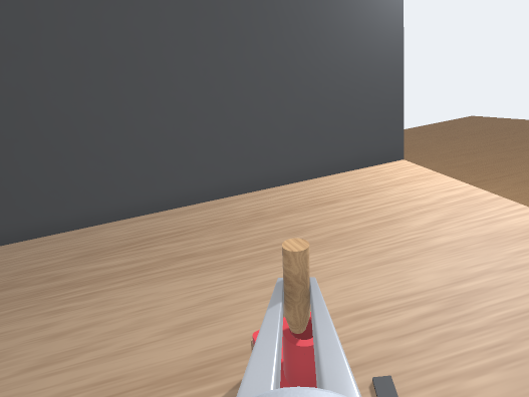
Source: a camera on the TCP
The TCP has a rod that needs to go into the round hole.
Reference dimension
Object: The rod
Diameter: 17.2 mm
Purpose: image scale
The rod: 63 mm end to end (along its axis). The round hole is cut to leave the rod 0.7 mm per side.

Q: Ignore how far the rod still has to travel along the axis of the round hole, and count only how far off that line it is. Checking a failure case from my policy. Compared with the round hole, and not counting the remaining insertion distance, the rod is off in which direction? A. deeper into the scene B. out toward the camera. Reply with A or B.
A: B
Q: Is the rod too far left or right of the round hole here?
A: left
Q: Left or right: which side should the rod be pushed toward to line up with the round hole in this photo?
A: right
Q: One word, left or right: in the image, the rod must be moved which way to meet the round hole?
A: right
